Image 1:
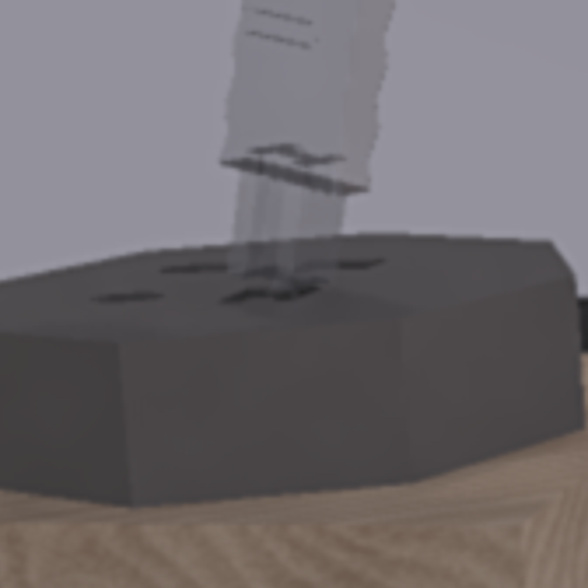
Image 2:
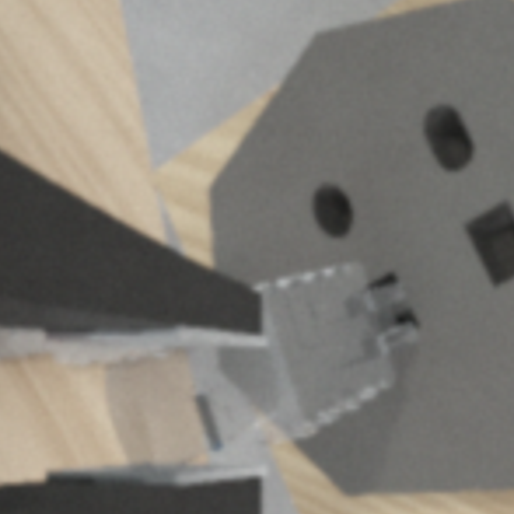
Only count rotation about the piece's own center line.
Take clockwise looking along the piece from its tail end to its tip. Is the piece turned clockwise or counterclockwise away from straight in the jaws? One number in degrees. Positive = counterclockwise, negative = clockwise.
13.6
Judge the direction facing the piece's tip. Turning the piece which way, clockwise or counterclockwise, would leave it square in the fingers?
counterclockwise
